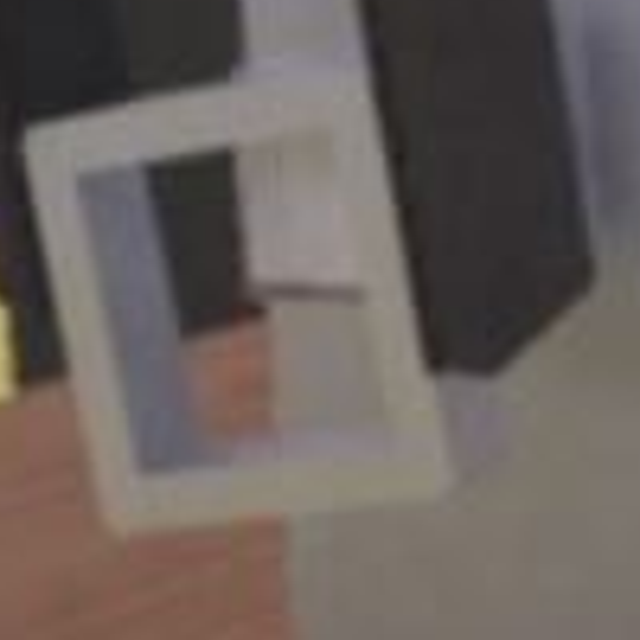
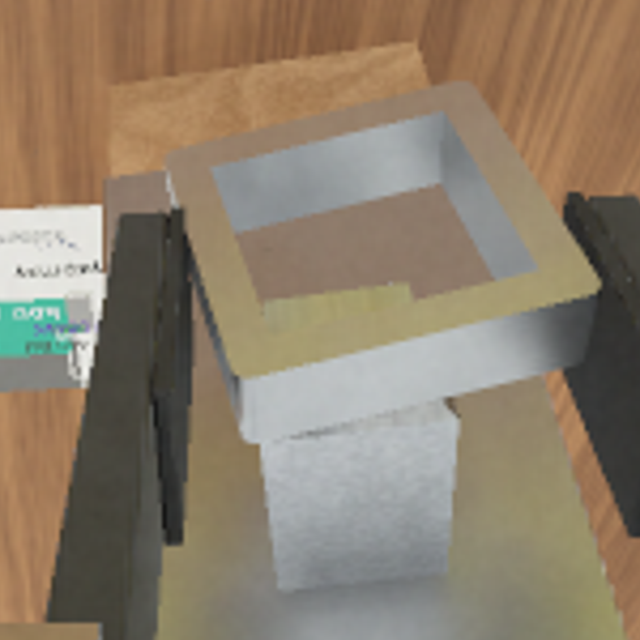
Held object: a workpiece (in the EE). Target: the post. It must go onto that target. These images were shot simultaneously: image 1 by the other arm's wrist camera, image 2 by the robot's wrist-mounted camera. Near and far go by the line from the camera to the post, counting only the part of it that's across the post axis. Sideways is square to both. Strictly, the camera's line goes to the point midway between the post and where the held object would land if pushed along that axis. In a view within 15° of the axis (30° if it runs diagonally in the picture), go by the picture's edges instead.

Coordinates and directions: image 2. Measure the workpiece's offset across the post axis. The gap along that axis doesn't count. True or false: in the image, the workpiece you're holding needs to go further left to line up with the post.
True

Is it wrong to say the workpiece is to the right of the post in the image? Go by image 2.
No

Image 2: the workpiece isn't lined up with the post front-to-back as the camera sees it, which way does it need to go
forward, toward the camera

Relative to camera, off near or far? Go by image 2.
Far

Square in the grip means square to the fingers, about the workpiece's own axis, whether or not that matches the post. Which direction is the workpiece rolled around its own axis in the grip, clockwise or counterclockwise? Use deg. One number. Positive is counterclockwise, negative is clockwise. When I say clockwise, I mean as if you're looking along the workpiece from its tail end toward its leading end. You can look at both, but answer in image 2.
+13

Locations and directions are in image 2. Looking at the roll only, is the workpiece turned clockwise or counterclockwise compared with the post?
Counterclockwise

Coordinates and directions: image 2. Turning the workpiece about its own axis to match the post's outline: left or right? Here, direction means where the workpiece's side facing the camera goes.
Left

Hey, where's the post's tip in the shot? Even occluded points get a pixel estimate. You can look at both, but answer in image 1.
[323, 191]

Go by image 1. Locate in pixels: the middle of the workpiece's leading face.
[294, 281]

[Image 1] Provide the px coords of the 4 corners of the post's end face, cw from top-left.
[237, 99], [396, 99], [411, 286], [252, 281]

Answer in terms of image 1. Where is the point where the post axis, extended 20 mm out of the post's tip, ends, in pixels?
[188, 238]

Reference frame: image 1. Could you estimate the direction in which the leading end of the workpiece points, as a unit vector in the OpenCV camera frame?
[0.50, -0.08, 0.86]

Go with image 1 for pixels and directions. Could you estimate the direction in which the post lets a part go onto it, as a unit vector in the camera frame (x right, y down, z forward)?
[0.50, -0.08, 0.86]

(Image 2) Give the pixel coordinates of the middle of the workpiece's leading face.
[365, 286]

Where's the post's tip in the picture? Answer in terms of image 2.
[344, 345]

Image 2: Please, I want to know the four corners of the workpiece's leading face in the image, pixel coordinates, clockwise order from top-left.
[173, 221], [464, 150], [592, 363], [245, 449]

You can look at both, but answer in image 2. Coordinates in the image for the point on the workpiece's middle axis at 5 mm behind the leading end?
[364, 250]

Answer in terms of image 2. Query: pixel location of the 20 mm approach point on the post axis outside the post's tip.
[338, 191]

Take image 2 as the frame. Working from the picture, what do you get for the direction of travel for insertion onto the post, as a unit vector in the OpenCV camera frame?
[0.14, 0.62, 0.77]

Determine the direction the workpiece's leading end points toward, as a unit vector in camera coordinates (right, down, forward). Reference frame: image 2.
[0.14, 0.62, 0.77]

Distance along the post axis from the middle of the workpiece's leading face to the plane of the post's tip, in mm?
1 mm

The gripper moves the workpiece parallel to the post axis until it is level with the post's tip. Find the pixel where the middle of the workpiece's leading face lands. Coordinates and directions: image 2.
[365, 289]

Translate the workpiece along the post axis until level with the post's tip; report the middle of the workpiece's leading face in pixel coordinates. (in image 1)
[298, 280]
